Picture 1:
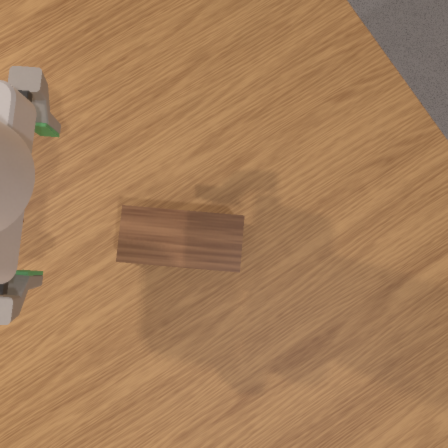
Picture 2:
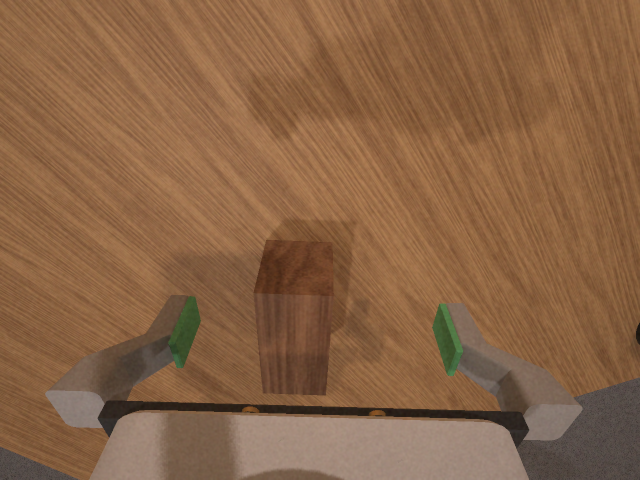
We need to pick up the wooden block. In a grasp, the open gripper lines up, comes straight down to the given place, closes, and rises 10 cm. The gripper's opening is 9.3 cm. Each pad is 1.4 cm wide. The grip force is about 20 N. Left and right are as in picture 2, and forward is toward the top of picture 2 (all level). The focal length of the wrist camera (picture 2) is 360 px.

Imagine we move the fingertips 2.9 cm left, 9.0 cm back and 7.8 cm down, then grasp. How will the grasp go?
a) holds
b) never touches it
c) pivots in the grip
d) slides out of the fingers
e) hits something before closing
a

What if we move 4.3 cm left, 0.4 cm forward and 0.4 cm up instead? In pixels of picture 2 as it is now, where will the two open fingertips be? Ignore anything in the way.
[78, 306] and [325, 313]

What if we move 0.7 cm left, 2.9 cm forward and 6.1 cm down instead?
[209, 174] and [399, 180]
